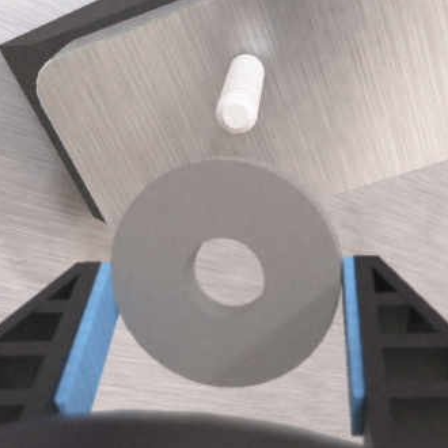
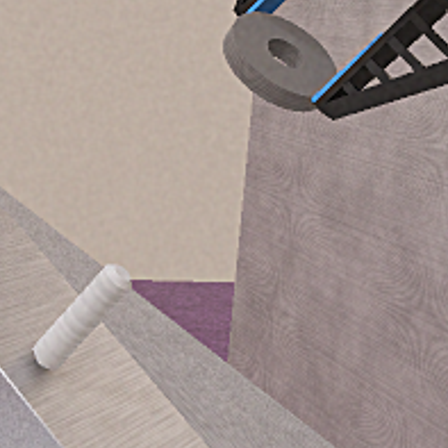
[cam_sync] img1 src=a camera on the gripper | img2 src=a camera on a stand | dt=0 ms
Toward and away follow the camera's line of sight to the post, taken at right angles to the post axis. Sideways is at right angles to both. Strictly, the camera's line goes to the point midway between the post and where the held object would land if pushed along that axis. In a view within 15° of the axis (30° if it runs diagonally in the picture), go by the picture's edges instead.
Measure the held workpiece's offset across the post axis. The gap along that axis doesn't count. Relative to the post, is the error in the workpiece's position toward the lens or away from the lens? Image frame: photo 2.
Away from the lens
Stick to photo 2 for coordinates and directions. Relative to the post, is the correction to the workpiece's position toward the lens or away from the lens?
Toward the lens
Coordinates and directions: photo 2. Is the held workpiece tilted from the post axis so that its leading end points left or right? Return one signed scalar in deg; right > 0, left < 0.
5
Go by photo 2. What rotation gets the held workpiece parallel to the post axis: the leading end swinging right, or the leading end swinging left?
Left
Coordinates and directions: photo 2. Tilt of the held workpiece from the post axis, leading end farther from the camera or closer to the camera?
Farther
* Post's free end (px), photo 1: (235, 116)
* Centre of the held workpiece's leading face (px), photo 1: (232, 268)
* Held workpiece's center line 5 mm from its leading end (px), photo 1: (225, 276)
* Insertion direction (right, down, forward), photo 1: [0.01, -0.55, 0.83]
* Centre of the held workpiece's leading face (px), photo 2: (274, 69)
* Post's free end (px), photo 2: (122, 272)
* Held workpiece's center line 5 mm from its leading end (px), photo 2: (283, 56)
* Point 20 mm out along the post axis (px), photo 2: (164, 226)
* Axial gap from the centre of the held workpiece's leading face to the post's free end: 78 mm
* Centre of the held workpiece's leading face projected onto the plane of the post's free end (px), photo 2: (107, 256)
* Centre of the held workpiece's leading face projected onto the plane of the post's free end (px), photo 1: (259, 104)
